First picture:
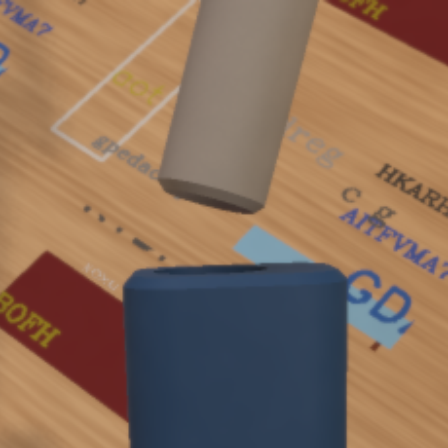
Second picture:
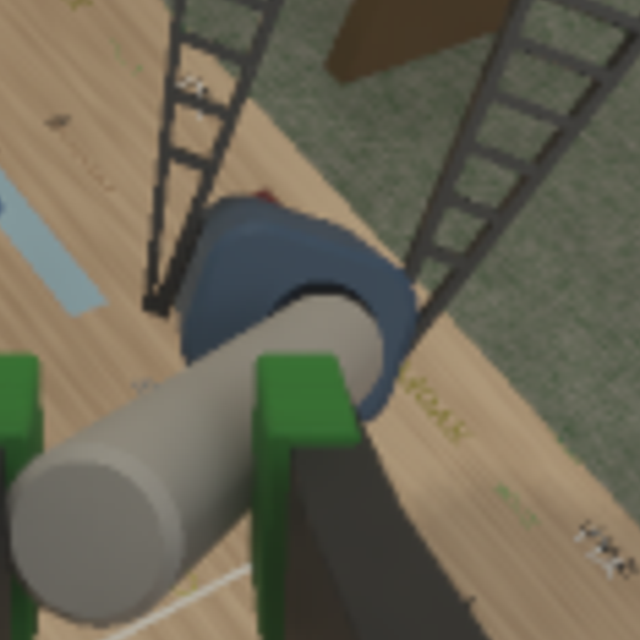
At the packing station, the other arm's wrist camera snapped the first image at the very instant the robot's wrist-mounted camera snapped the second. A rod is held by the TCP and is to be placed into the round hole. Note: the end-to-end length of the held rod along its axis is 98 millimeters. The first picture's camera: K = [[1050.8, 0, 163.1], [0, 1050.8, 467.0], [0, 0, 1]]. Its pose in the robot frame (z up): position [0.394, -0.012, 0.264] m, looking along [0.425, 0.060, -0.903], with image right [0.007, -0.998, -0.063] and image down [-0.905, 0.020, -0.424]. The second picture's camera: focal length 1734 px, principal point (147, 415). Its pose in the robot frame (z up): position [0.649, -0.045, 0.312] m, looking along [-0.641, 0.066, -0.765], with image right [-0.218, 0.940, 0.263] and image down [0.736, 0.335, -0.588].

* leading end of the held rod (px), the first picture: (208, 202)
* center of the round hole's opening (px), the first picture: (210, 269)
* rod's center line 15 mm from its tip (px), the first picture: (236, 93)
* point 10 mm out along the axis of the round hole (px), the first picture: (208, 196)
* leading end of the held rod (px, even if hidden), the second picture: (327, 350)
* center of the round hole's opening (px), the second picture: (320, 339)
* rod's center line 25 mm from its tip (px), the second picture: (286, 383)
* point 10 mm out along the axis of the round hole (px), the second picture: (328, 350)
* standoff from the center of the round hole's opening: 9.3 mm
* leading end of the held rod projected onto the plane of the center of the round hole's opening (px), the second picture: (320, 340)
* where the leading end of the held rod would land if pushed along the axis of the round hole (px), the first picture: (210, 269)
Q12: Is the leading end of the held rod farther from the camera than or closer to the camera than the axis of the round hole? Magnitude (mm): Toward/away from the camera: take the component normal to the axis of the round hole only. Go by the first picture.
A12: 0.1 mm farther
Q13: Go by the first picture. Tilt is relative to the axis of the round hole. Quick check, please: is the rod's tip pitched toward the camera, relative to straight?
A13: Yes
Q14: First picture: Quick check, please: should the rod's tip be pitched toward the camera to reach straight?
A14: No
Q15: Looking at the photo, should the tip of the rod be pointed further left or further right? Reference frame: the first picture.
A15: It should be pointed further right.
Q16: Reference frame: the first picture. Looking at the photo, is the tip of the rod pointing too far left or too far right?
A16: It's pointing too far left.
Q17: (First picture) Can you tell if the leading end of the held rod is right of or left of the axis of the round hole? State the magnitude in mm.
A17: 0.0 mm
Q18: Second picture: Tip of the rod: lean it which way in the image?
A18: Left
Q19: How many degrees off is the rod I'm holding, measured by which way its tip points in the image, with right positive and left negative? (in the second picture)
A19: 17°
